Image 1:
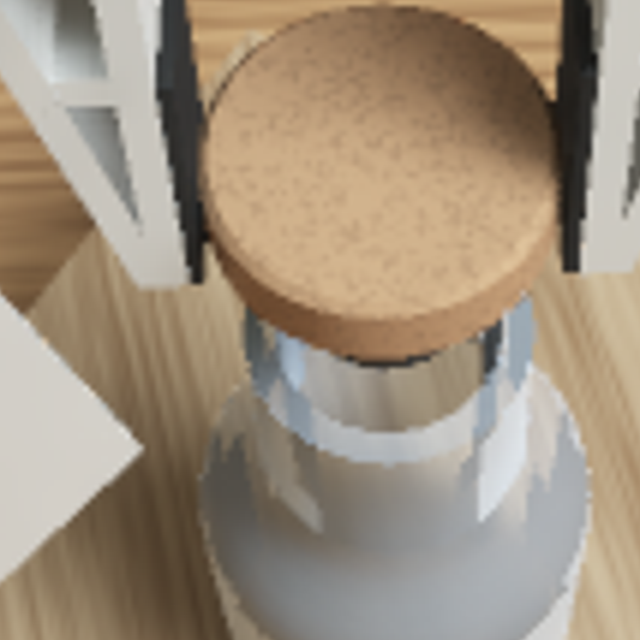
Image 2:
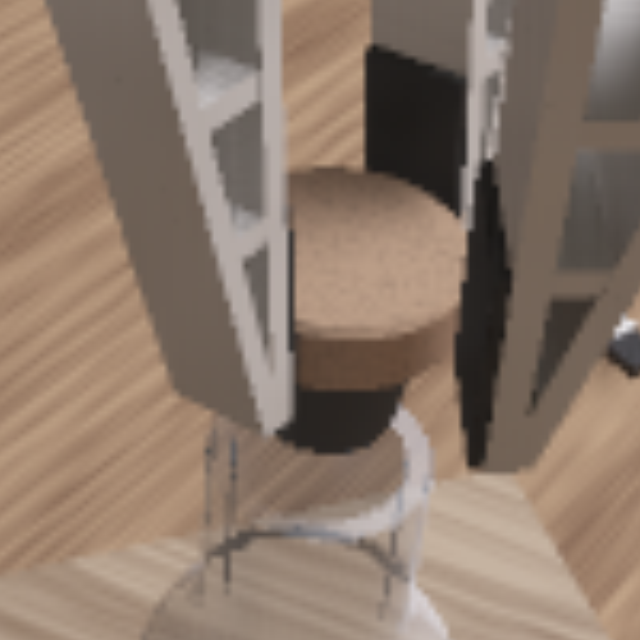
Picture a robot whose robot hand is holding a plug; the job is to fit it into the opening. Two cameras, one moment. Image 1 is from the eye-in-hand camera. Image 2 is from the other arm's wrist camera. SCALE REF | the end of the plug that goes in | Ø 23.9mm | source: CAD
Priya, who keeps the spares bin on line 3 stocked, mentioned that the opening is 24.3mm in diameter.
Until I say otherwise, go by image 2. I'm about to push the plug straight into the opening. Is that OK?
Yes. It's lined up and straight, so push it straight in.
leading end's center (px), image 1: [385, 284]
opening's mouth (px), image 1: [388, 326]
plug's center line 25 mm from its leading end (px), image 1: [380, 162]
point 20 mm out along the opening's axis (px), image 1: [385, 239]
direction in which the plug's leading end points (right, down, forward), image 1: [0.03, 0.54, 0.84]
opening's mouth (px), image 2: [319, 455]
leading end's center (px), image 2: [324, 403]
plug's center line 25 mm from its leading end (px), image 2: [339, 259]
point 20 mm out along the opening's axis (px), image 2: [330, 348]
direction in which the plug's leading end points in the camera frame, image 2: [-0.03, 0.76, 0.65]
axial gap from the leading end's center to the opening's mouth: 10.1 mm
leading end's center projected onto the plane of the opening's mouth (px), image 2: [318, 456]
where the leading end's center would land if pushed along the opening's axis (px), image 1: [386, 326]
